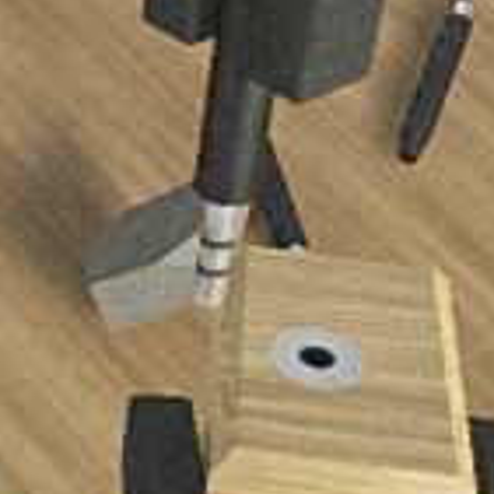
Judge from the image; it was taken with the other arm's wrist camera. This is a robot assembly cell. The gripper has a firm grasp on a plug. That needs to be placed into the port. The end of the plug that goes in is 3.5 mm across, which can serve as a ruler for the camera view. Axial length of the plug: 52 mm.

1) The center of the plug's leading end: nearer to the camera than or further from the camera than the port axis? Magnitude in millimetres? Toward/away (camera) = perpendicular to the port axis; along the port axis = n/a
further, 0.7 mm

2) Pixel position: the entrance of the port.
[317, 357]

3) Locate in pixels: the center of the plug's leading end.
[207, 300]

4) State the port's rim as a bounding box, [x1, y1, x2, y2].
[298, 345, 335, 369]

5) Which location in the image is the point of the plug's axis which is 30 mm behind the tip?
[248, 43]

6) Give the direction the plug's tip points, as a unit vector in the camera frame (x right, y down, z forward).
[-0.05, 0.79, 0.61]

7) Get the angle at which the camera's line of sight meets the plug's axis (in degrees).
54 degrees

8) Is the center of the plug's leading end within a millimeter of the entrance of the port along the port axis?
no

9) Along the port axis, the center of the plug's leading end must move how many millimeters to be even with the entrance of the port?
4.2 mm

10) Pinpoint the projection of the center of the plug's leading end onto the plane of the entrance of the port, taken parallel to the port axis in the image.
[202, 331]
